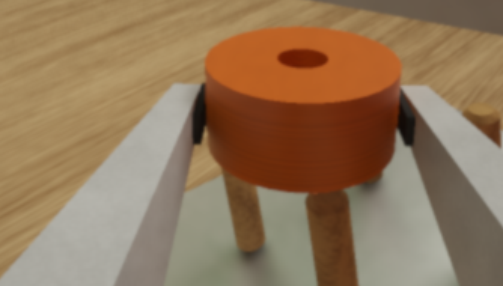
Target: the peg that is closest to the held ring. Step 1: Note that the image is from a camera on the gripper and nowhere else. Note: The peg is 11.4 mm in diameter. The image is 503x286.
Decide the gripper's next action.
Tilt the held ring's top 9 deg left and 2 deg toward the camera, pivoting on its lower end. Shift the held ring 4 mm right. Then slide it straight on.
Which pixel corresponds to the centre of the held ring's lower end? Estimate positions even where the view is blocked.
(300, 136)
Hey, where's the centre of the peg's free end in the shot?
(326, 193)
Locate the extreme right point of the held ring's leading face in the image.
(392, 136)
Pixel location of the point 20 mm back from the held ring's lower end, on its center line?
(302, 61)
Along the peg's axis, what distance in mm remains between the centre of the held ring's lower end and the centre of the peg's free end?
18 mm
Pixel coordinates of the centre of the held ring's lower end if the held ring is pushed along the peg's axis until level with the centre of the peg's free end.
(309, 194)
